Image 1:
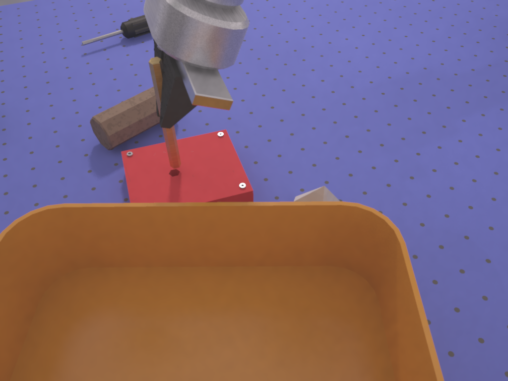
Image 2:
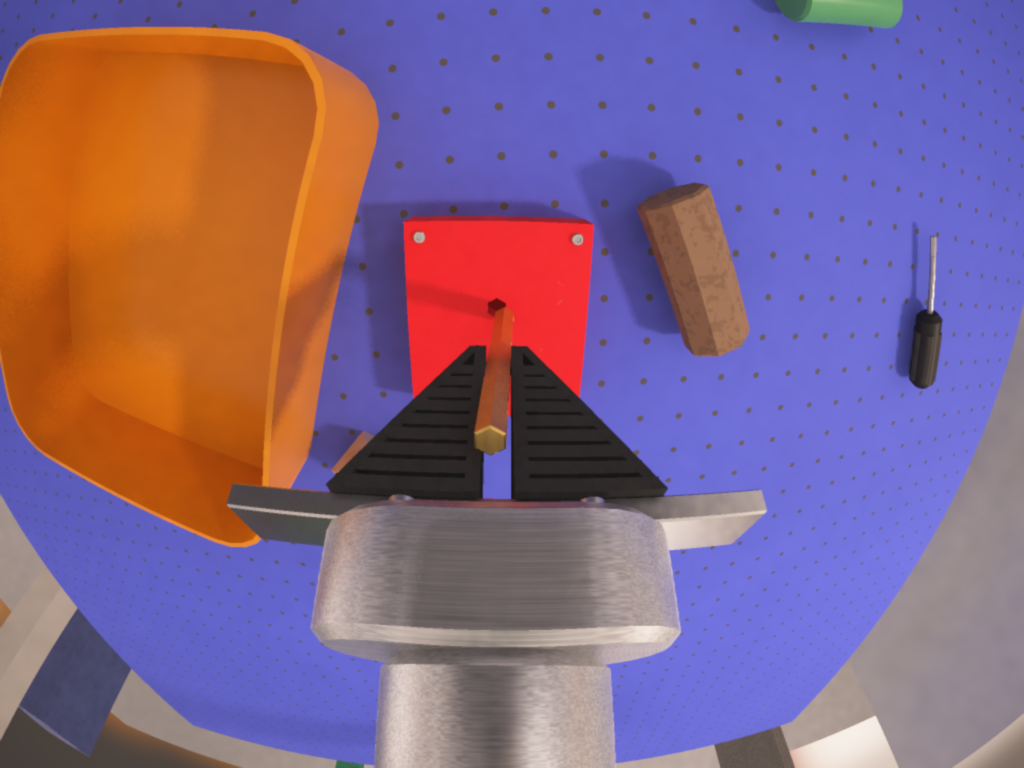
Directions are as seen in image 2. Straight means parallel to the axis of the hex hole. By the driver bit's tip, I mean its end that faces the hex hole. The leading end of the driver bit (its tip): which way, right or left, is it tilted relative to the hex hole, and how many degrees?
Right, 2°
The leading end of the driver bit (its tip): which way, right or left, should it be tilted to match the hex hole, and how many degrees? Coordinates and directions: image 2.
Left, 2°
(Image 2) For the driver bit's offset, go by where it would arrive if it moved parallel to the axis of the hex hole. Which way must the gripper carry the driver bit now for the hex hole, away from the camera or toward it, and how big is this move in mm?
Toward the camera, 2 mm.
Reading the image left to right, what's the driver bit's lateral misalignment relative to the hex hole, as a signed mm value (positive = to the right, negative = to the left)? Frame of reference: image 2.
+3 mm
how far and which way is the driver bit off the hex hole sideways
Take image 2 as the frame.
3 mm right
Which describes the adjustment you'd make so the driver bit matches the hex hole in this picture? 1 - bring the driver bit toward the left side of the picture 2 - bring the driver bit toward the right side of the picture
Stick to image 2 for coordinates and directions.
1
